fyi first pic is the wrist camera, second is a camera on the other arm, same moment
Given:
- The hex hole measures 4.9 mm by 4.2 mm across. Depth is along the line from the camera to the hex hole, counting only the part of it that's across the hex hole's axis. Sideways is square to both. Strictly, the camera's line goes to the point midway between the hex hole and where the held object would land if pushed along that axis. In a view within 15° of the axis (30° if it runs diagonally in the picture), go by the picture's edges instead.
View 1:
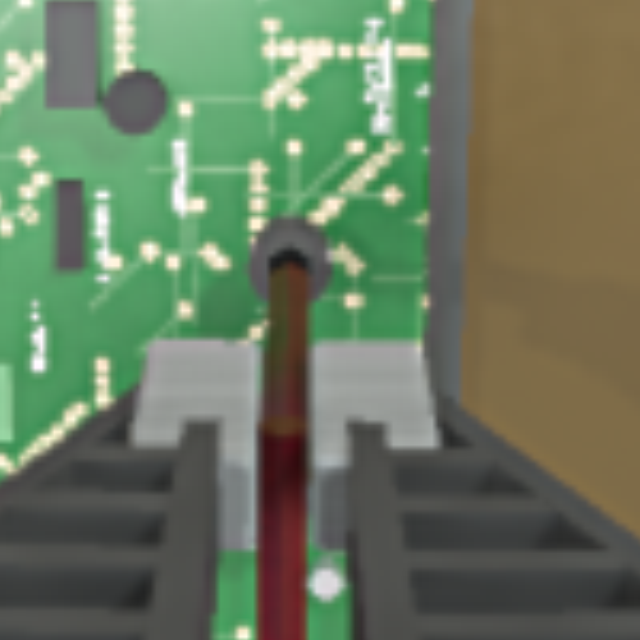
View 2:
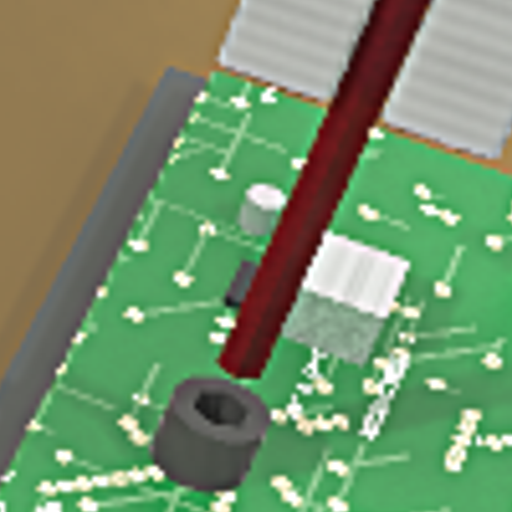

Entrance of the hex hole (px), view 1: (289, 269)
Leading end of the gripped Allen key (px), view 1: (289, 284)
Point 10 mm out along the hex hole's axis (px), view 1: (288, 297)
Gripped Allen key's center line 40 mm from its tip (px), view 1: (284, 426)
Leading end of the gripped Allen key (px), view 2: (240, 366)
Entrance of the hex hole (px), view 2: (221, 408)
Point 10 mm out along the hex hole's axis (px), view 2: (259, 323)
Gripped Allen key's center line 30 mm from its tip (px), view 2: (362, 92)
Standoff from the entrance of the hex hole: 4.9 mm
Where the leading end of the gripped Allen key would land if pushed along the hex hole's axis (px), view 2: (221, 408)
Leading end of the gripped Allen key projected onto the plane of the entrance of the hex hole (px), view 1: (289, 270)

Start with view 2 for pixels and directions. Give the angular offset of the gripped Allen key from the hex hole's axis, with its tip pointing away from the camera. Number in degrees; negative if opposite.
0

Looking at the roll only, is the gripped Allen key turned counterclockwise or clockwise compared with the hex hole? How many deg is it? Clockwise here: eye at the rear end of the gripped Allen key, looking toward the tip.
Unclear from this view: probably between 25° clockwise and 10° counterclockwise. I'd look again from closer, or from another side.

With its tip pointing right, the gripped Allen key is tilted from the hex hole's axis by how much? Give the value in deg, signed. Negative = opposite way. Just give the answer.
0
